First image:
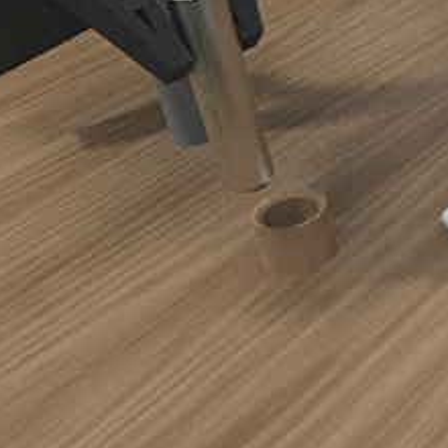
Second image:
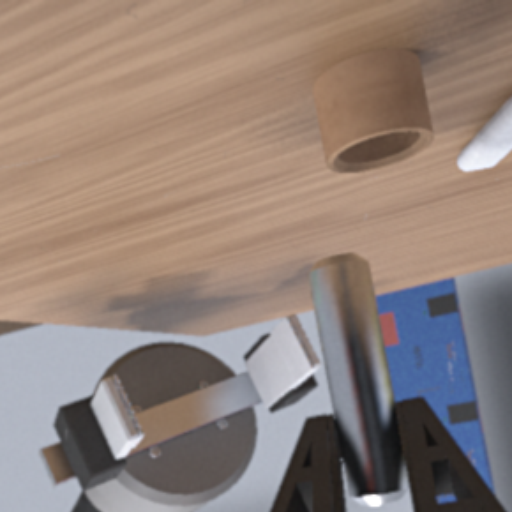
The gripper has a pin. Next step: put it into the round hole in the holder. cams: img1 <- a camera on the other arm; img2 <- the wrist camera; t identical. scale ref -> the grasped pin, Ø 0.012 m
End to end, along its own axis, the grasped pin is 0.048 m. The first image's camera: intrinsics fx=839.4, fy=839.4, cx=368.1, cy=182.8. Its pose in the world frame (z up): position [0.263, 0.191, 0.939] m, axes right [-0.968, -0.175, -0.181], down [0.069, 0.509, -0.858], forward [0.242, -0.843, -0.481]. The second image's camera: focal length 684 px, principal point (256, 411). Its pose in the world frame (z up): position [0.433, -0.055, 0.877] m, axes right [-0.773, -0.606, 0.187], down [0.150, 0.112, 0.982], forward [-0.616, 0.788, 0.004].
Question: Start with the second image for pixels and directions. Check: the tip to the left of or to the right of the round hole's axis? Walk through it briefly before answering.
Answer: Tip at (336, 258), round hole at (379, 152)
Gap along the axis ≈ 15.4 mm
Pushed straight in, it lands at (321, 180)
Its miss has a component of 62.6 px to the left
Scale that way ≈ 5.5 px/mm
Offset = 62.6 / 5.5 = 11.4 mm
=> left

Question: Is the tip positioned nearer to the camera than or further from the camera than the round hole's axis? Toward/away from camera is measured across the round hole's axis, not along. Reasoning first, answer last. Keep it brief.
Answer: The second image: tip at (336, 258), round hole at (379, 152)
The first image: tip at (250, 184), round hole at (288, 209)
Let g be the gap along the axis, d the offset away from the second image's camera, and s the offset to the right in the second image
s ≈ -11.4 mm
In the second image it looks 16.8 mm out along the axis: 0.95 g + 0.31 d + 0.01 s = 16.8
In the first image it looks 7.7 mm out along the axis: 0.87 g - 0.44 d + 0.22 s = 7.7
Solving: g = 15.4 mm, d = 7.3 mm
=> further

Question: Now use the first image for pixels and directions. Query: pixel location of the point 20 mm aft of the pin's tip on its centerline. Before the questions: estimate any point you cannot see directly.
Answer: (227, 104)

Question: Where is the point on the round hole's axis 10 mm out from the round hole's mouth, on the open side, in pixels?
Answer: (279, 174)

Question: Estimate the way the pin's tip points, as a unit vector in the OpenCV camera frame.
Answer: [0.18, 0.86, 0.48]

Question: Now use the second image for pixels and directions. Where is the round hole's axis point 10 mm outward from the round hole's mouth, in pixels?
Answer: (389, 207)

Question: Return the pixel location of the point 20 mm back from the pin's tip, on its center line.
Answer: (355, 360)

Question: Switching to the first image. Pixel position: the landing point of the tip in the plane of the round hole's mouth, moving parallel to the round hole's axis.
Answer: (267, 240)
